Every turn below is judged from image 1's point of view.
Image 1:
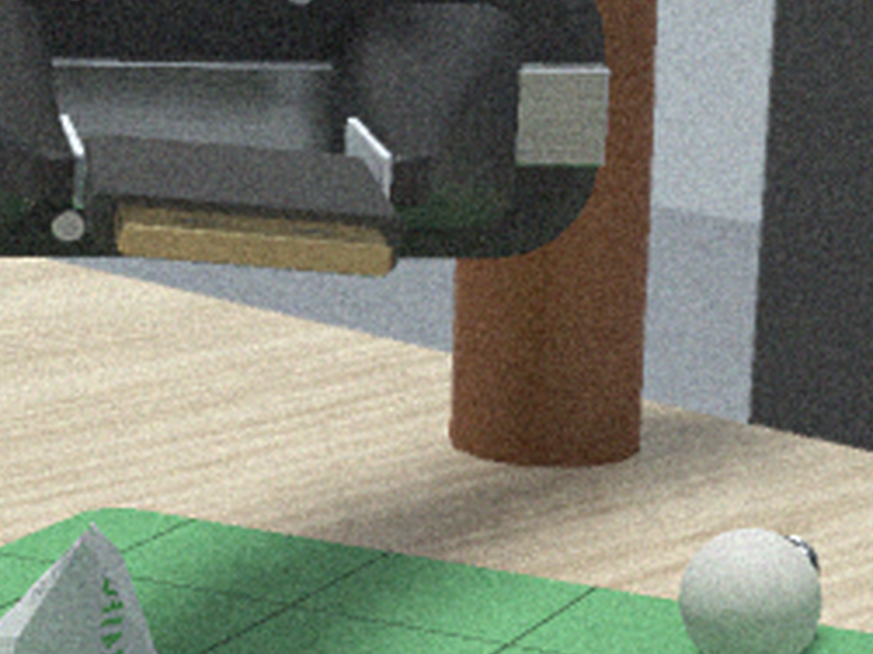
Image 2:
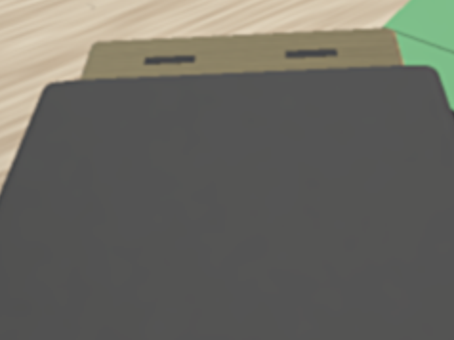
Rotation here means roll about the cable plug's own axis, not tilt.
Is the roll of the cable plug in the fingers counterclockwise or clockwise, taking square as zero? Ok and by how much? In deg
Clockwise, 4°

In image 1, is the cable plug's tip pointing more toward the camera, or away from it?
Toward
